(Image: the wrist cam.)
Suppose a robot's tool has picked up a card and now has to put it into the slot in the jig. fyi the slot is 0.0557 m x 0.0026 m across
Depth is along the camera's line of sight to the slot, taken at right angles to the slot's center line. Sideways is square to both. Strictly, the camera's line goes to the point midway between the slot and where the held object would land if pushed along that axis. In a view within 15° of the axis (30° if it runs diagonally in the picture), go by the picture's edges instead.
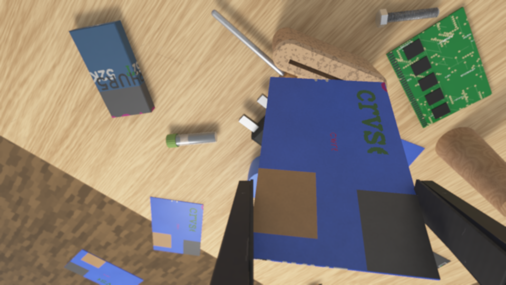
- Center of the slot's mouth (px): (332, 77)
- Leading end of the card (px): (326, 79)
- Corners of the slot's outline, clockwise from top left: (290, 59), (374, 92), (372, 95), (288, 63)
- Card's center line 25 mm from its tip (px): (329, 117)
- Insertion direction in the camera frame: [0.05, -0.54, 0.84]
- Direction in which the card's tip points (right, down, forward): [0.12, -0.77, 0.63]
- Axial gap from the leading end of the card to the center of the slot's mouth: 30.6 mm
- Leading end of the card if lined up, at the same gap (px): (343, 99)
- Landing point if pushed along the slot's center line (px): (317, 61)

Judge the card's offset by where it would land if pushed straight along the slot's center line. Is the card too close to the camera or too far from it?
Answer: Too close

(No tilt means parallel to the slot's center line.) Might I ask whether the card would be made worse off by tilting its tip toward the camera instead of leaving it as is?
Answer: Yes

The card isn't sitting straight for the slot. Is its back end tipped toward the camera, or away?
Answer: Away

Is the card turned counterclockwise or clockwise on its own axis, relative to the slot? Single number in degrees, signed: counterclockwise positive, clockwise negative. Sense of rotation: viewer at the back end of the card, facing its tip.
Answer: 20

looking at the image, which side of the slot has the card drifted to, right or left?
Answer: left

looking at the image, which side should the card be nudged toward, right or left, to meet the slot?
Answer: right

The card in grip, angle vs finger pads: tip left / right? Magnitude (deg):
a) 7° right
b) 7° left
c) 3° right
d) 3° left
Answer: a

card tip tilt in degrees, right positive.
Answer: 13

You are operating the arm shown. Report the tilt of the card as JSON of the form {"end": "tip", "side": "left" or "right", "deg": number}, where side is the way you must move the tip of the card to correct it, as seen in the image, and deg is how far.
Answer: {"end": "tip", "side": "left", "deg": 13}
